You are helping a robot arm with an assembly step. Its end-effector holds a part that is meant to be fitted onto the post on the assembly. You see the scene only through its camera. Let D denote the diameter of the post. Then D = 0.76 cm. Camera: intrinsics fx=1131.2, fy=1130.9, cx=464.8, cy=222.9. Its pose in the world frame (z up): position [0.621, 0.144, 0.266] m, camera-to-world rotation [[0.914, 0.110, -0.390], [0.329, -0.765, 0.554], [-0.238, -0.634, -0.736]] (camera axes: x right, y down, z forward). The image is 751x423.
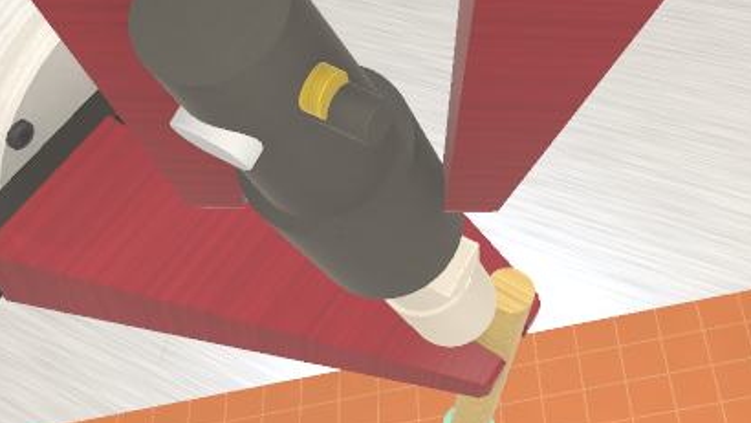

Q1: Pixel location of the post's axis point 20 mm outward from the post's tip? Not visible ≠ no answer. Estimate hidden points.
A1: (529, 224)
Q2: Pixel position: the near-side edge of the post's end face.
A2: (504, 311)
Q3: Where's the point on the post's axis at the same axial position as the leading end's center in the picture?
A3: (514, 274)
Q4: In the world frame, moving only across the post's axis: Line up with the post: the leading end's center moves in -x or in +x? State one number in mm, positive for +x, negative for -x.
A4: 6.6
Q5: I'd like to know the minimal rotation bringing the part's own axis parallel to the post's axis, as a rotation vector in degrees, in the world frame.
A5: [-14, 12, 7]
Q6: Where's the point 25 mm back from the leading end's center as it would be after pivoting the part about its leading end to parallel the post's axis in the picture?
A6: (470, 216)
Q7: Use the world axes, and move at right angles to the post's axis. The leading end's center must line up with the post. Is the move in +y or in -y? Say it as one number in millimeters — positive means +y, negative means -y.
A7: 7.8
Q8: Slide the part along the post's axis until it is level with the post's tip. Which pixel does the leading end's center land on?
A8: (449, 317)
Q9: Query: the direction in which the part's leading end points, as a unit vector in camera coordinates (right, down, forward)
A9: [0.20, 0.32, 0.93]
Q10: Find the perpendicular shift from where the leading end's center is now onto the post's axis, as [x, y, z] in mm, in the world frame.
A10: [6.6, 7.8, -2.1]
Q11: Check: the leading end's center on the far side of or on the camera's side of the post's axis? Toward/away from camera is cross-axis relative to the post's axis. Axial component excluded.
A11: camera's side
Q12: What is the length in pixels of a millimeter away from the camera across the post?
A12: 5.9
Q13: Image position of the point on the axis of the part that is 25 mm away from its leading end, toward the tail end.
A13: (410, 251)
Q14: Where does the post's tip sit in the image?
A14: (510, 290)
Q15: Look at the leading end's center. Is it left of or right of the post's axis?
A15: left
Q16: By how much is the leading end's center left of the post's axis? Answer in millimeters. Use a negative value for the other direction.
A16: 7.8
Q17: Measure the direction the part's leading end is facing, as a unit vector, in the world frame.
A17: [-0.15, 0.34, -0.93]
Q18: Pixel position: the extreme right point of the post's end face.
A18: (534, 296)
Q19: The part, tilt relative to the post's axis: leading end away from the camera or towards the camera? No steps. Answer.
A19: away
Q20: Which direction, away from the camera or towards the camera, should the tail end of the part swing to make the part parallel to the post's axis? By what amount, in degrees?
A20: 15° away
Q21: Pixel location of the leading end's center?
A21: (452, 302)
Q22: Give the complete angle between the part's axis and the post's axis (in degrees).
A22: 20
